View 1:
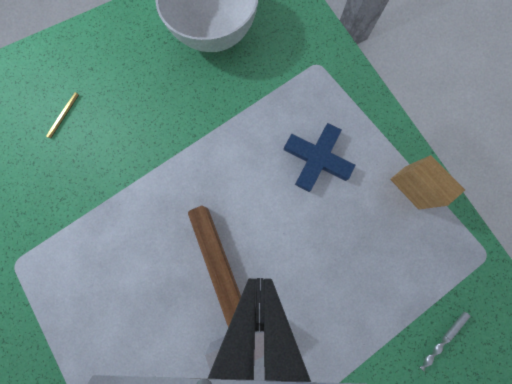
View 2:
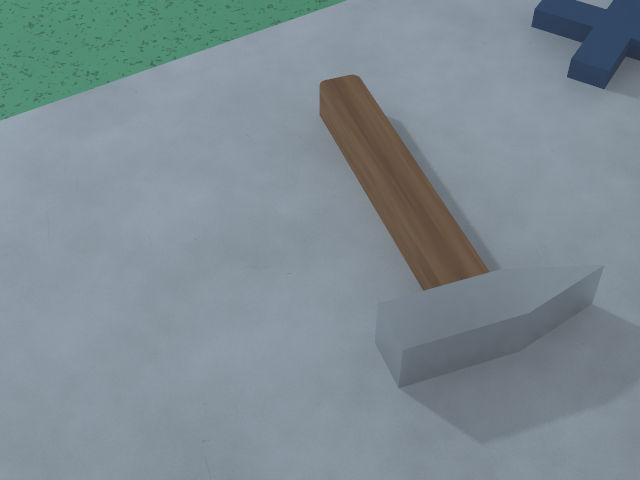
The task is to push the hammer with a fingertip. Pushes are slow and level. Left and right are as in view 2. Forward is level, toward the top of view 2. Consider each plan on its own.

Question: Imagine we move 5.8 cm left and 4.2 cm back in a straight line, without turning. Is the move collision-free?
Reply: Yes

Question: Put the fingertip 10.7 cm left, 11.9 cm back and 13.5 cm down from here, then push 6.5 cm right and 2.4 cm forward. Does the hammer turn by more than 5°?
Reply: No.

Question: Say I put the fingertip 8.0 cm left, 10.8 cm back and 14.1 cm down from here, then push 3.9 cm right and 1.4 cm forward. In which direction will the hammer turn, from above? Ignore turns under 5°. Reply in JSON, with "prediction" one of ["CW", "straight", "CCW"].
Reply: {"prediction": "straight"}

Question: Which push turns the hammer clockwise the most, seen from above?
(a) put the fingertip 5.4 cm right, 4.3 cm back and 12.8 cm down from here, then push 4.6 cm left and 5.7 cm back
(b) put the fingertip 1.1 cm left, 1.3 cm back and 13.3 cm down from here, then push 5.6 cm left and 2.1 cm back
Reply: (a)
